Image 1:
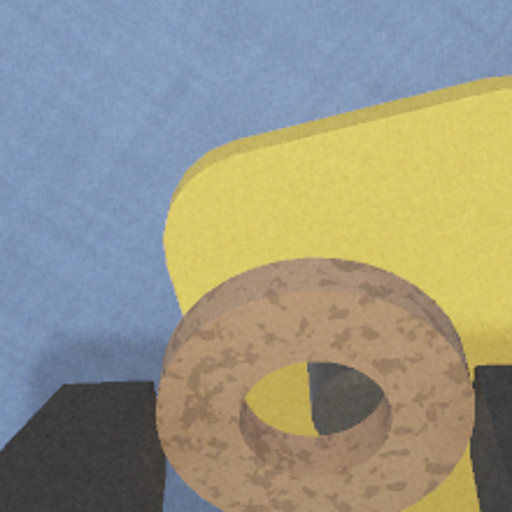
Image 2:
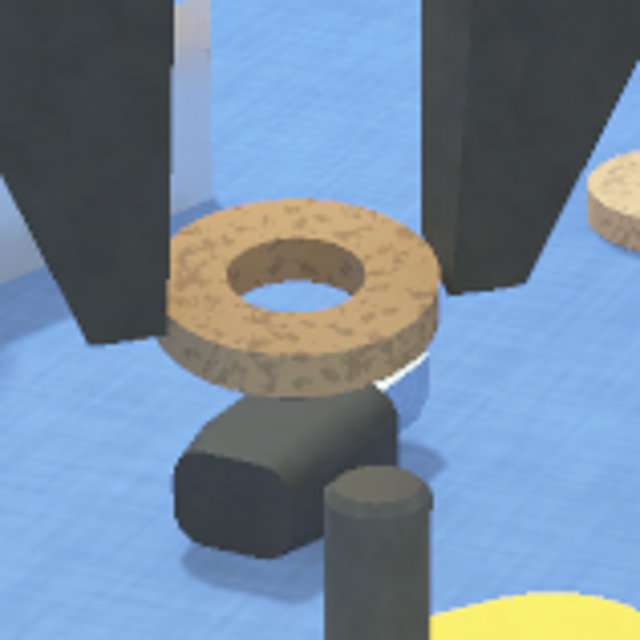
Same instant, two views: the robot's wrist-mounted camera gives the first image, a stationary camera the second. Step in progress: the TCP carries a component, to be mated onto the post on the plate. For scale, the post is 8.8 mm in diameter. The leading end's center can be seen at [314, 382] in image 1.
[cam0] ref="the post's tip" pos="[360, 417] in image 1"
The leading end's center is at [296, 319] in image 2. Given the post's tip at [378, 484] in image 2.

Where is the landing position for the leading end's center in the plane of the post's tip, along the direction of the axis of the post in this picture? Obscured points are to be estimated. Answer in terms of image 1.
[308, 318]
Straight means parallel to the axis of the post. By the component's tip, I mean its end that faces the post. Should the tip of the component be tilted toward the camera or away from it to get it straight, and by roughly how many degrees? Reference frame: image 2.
Toward the camera, 10°
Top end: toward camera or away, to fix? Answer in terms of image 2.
away
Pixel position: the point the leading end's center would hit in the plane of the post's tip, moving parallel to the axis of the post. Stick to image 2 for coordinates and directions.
[296, 438]
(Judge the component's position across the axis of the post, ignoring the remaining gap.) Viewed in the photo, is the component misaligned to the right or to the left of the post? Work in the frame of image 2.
Left
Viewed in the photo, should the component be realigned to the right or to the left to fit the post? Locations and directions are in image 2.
Right
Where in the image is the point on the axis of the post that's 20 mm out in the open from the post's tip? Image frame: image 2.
[378, 259]
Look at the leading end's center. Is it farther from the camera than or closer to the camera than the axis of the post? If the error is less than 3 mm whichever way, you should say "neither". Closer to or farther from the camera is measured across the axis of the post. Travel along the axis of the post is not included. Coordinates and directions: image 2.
farther
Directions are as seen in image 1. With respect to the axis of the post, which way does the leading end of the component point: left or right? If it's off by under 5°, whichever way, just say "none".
none
